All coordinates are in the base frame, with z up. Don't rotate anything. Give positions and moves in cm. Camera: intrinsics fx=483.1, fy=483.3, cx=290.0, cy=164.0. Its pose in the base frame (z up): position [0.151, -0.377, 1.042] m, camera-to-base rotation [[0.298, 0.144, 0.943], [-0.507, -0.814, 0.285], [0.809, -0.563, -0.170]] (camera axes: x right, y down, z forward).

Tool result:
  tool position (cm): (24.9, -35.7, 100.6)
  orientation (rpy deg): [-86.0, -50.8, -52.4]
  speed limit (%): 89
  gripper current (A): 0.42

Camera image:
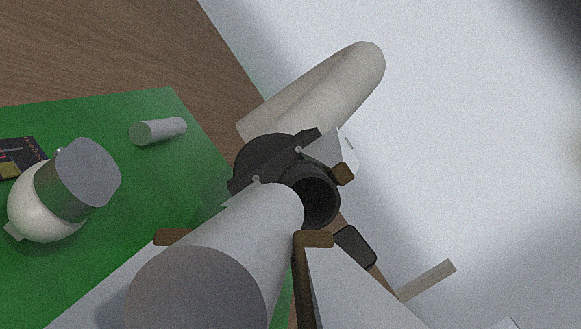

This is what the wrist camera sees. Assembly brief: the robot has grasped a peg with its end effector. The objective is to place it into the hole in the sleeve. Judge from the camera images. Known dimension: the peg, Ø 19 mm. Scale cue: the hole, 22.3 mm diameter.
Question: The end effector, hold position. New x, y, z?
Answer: (24.9, -35.7, 100.6)
